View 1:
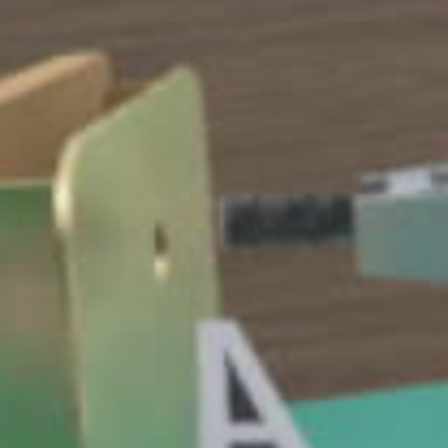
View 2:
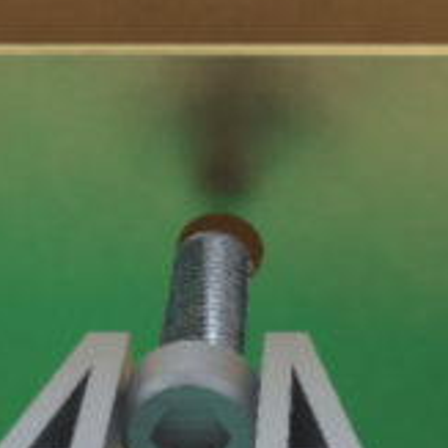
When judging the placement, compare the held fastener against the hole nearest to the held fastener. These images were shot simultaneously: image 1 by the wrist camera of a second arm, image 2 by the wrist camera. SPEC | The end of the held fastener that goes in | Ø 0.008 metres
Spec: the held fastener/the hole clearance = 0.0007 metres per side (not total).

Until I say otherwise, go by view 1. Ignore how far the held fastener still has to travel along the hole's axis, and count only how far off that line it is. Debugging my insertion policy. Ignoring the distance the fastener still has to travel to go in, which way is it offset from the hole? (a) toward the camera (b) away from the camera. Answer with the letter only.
a
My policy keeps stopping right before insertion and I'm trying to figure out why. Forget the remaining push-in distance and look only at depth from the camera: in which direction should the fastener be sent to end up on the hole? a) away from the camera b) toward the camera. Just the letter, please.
a
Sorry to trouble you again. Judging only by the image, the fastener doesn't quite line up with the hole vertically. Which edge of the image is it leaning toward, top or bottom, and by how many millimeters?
Top, 3.8 mm
